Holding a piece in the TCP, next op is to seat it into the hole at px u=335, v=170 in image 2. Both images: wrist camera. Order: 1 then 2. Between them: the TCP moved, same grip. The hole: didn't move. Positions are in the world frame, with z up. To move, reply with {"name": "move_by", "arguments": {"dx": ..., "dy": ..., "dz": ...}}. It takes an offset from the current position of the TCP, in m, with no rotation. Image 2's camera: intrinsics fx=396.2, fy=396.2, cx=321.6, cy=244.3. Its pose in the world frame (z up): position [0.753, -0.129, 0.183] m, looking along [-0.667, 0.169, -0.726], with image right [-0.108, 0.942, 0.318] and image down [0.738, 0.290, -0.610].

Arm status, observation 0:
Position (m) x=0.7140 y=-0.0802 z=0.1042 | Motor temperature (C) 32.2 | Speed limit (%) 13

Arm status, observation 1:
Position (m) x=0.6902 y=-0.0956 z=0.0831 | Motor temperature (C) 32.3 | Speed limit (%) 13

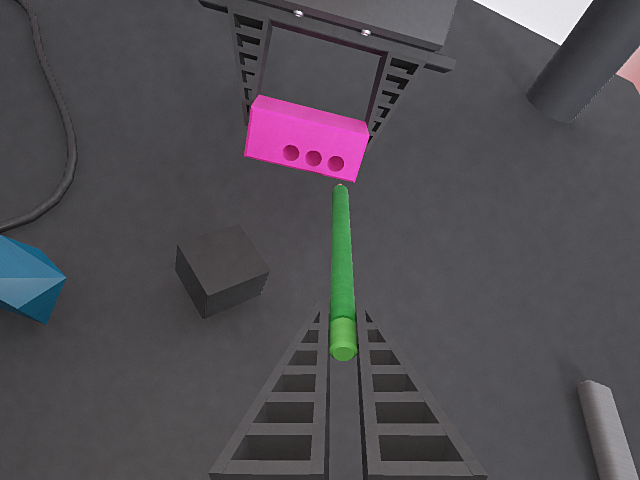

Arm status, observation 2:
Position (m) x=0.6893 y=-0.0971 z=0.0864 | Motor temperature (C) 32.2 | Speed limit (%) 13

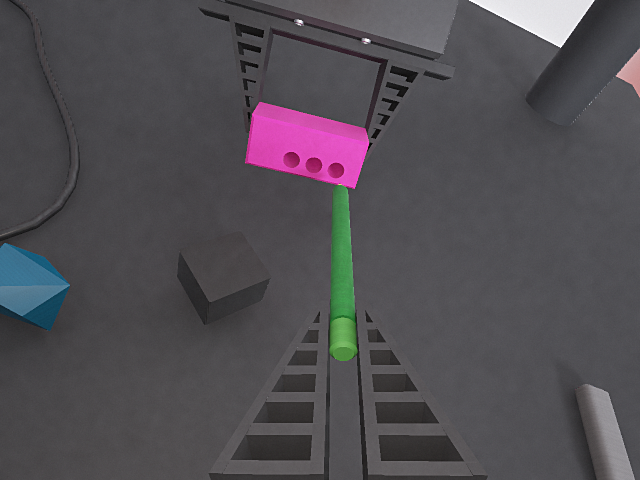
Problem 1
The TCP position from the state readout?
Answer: x=0.6893 y=-0.0971 z=0.0864
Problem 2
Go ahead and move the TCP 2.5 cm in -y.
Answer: {"name": "move_by", "arguments": {"dx": 0.0000, "dy": -0.0250, "dz": 0.0000}}
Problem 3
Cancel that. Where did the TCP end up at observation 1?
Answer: x=0.6902 y=-0.0956 z=0.0831
